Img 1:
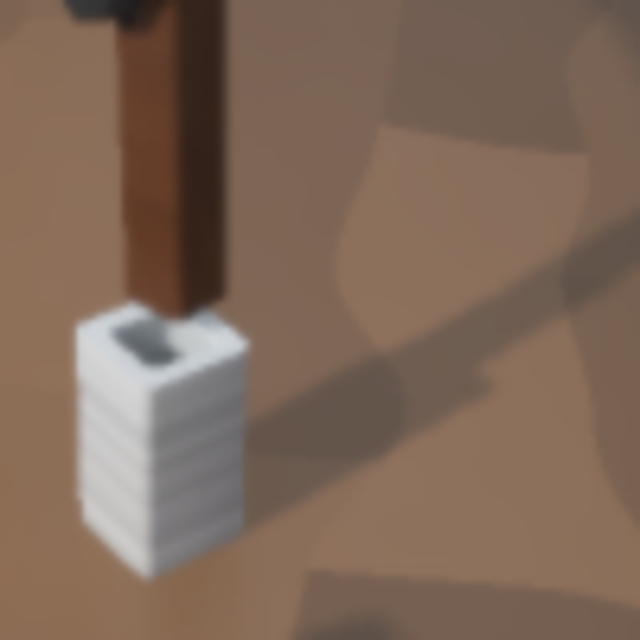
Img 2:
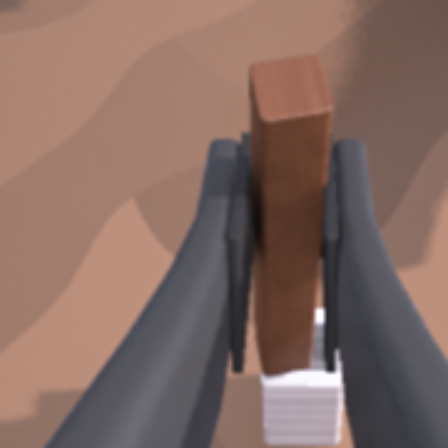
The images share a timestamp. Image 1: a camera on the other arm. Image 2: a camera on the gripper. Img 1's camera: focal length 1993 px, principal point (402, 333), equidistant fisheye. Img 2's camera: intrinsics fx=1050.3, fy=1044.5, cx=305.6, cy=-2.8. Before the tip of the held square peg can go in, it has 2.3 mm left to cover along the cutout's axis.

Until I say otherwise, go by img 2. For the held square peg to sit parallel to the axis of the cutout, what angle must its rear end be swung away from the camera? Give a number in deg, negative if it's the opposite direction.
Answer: 2

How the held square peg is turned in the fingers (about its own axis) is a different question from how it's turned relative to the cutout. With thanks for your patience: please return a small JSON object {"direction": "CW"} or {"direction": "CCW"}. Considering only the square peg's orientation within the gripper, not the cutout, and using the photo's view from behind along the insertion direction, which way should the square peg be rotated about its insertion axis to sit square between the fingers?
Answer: {"direction": "CW"}

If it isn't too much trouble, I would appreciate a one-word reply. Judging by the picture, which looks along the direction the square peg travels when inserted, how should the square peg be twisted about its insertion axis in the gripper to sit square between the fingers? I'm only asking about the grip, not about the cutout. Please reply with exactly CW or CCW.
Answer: CW

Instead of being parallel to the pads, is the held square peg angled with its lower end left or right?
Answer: Left

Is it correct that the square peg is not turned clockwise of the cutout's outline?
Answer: Yes

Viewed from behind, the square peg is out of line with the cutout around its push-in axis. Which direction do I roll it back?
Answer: Clockwise

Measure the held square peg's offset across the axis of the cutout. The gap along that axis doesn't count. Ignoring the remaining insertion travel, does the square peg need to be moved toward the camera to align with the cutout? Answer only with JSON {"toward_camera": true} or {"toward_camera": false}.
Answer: {"toward_camera": false}

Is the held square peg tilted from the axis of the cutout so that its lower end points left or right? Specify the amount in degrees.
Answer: 1 deg left

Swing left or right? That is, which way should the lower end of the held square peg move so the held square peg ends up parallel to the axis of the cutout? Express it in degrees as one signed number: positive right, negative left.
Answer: 1
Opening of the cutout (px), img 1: (162, 336)
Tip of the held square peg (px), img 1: (177, 296)
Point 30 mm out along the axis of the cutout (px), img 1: (166, 39)
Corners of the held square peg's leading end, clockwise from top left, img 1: (122, 299), (174, 267), (232, 294), (180, 328)
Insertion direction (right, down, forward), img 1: [-0.08, 0.81, 0.58]
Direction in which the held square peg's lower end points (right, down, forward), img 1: [-0.04, 0.82, 0.57]
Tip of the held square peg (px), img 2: (283, 350)
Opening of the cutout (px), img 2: (303, 346)
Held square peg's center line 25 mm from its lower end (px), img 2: (285, 267)
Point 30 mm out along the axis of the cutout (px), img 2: (304, 238)
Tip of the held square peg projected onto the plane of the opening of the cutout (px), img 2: (283, 357)
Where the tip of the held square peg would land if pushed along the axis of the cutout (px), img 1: (177, 317)

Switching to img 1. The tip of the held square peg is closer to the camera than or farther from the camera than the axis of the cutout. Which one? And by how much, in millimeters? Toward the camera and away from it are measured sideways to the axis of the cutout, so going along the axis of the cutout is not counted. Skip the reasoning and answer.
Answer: 3.0 mm farther

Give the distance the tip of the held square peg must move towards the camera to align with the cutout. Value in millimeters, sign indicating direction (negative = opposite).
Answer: 3.0
